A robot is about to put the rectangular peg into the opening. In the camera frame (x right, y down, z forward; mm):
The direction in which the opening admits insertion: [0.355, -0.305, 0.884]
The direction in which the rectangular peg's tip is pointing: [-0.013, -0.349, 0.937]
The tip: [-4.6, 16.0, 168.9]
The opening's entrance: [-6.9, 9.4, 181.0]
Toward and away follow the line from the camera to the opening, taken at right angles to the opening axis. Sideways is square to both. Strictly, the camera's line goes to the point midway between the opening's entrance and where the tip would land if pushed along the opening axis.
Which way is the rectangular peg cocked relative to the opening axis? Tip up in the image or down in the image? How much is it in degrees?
16.7° up
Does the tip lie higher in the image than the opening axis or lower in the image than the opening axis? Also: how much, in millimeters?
7 mm lower
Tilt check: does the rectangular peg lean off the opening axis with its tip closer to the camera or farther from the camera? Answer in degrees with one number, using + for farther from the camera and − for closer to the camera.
13.9
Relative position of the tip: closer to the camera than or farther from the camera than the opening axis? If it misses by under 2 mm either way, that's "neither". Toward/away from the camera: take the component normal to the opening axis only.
closer
